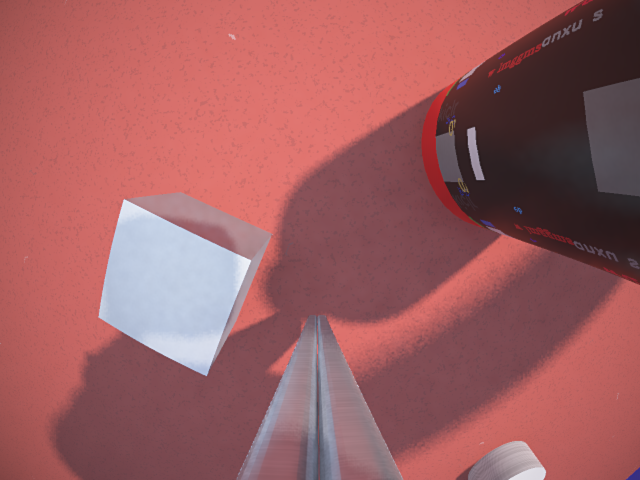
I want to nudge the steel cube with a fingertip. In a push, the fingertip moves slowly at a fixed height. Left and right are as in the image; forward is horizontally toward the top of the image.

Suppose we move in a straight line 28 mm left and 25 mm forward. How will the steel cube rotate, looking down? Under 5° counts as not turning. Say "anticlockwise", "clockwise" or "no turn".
anticlockwise

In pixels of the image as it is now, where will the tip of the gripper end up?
[229, 257]

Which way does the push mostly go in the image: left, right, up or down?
left

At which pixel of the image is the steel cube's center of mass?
[188, 273]

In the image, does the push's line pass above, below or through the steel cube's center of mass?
Above it

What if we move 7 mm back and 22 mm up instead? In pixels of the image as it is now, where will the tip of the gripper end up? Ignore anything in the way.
[317, 387]

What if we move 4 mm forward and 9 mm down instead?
[317, 310]

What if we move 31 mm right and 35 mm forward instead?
[415, 226]

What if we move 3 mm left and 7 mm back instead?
[307, 349]
